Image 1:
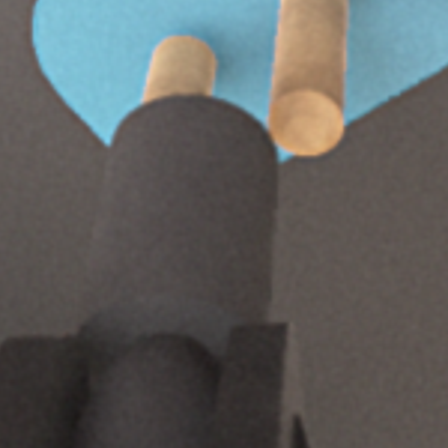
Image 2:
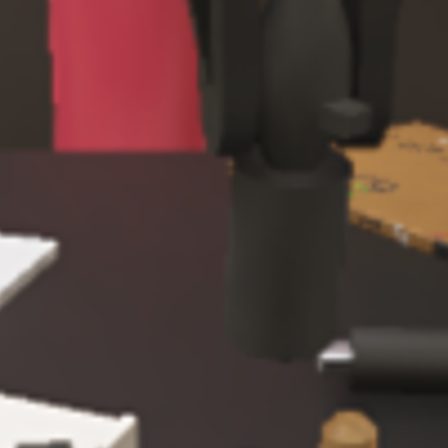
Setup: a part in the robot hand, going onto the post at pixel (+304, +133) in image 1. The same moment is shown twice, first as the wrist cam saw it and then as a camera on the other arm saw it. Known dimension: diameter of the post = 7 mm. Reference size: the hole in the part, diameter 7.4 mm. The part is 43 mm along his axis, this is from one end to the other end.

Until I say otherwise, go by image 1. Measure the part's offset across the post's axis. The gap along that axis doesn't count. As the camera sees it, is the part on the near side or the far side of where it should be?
the near side
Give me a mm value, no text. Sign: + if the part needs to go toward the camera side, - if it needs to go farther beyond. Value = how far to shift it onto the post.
-2.7
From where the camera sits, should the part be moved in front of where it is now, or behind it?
behind
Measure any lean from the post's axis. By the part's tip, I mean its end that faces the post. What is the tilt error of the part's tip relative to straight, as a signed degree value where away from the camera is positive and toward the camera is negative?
-7.2°
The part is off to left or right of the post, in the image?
Left
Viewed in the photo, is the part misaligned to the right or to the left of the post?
Left
